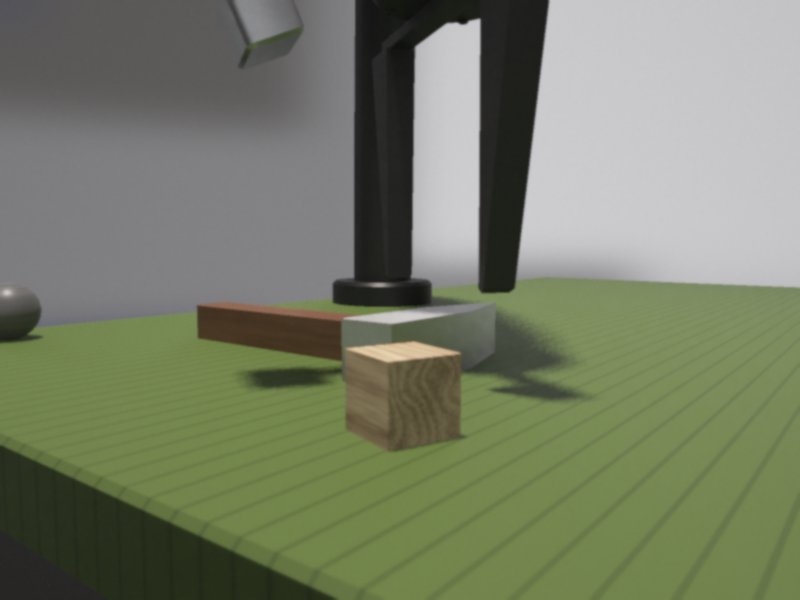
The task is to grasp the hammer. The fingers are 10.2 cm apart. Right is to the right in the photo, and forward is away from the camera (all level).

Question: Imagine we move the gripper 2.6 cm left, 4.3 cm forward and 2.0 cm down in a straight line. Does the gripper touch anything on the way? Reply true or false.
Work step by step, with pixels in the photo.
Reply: Path of the gripper's tip: (439, 284) to (383, 316)
Height above the table: 3.7 cm to 1.7 cm
After 3.1 cm, a finger hits the hammer at (446, 315).
Answer: true
